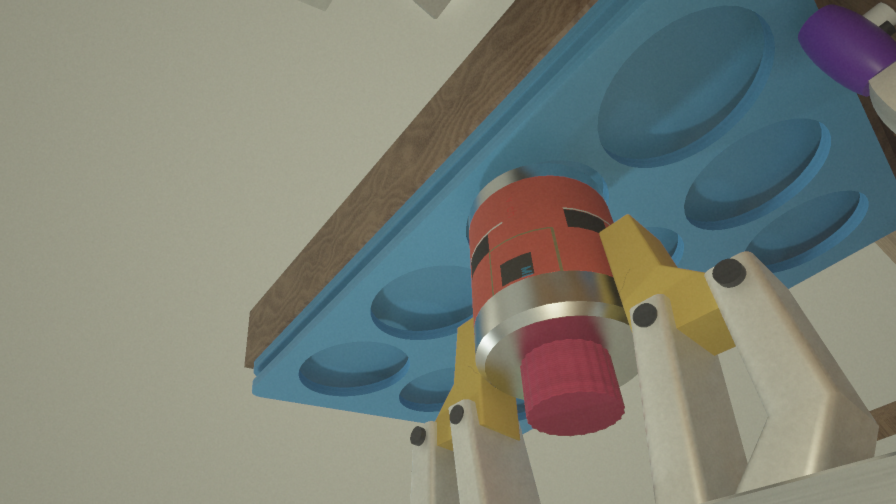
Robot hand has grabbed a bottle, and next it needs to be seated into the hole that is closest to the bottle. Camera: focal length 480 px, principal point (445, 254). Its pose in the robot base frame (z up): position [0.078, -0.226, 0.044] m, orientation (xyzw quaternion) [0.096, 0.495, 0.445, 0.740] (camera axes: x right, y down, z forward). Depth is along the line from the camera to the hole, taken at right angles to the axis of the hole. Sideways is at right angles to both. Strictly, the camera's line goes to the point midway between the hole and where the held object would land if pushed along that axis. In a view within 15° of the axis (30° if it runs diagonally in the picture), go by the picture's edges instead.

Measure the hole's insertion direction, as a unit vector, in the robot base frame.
[0.93, -0.38, 0.00]
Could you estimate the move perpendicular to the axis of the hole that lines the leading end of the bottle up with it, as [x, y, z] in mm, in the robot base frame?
[4.4, 10.7, 5.2]
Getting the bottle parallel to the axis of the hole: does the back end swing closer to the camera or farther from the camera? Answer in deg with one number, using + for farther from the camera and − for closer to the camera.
8
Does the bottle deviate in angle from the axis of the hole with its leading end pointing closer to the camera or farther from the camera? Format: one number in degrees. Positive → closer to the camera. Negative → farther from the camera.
-8
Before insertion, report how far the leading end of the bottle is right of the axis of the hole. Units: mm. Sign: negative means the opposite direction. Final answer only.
-0.1
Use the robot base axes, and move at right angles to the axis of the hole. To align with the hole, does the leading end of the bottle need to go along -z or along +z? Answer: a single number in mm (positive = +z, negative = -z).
5.2
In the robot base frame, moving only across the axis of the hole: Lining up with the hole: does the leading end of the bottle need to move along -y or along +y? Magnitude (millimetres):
+y, 10.7 mm
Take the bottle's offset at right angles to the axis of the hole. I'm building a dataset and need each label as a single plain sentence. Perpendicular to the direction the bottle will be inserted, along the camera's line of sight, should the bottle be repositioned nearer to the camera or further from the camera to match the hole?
It should be repositioned further from the camera.
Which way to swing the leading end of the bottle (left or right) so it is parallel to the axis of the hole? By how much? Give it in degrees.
Left, 8°
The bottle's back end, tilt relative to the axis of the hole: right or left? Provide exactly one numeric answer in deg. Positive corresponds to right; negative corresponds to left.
-8
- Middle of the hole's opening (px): (537, 219)
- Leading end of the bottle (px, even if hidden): (535, 215)
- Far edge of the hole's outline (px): (554, 258)
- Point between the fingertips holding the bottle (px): (548, 289)
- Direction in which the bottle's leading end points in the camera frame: [0.00, -0.71, 0.70]
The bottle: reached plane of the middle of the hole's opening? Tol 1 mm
No
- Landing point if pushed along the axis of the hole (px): (526, 195)
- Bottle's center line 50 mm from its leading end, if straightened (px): (600, 365)
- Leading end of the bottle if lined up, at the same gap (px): (545, 239)
